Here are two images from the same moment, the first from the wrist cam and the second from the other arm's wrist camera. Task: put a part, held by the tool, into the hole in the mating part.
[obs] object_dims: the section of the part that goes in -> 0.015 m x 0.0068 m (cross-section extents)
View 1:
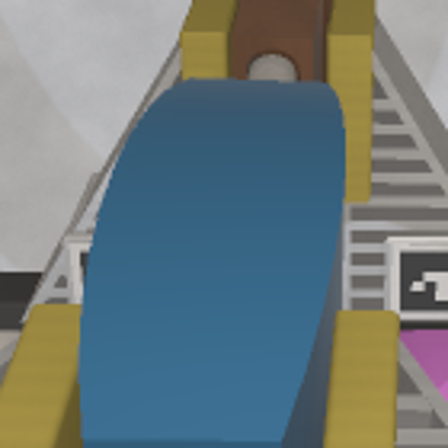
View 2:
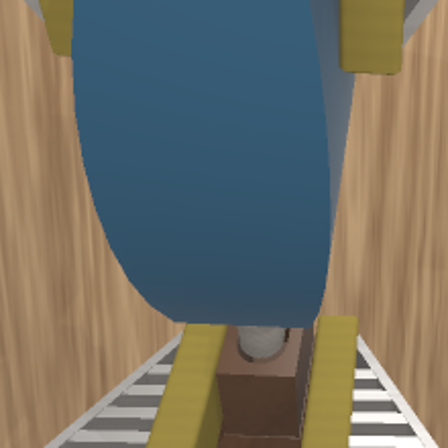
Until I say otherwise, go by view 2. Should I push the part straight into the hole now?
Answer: Yes. It's lined up and straight, so slide it straight in.

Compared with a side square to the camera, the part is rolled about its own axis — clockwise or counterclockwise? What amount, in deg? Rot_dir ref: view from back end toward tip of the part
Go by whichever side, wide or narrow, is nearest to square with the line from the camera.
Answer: 14° clockwise

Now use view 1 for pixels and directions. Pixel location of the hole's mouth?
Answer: x=273, y=94

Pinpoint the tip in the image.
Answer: x=273, y=94

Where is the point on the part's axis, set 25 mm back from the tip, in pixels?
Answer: x=252, y=203

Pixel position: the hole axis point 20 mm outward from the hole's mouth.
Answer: x=257, y=179

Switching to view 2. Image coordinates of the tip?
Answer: x=266, y=320

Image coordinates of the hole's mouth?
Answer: x=266, y=321

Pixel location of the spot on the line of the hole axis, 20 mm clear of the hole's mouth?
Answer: x=258, y=233

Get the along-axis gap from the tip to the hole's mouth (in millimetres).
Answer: 0.2

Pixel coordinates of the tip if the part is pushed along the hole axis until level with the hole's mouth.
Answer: x=266, y=321

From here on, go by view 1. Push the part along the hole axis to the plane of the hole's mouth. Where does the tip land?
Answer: x=273, y=94
